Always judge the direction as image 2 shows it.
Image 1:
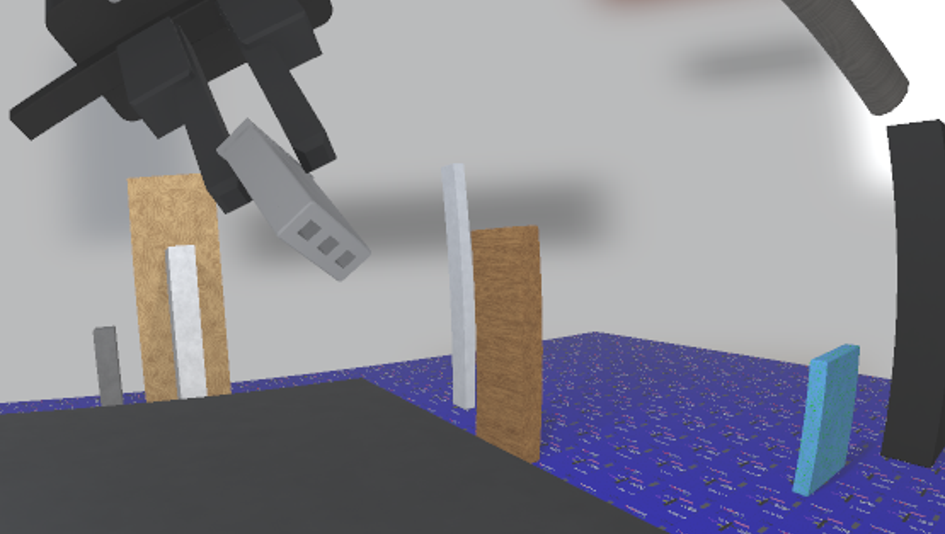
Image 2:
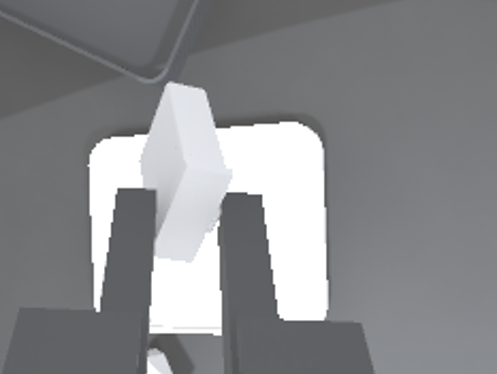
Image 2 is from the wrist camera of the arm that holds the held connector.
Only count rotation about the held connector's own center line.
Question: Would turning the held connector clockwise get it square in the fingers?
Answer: no
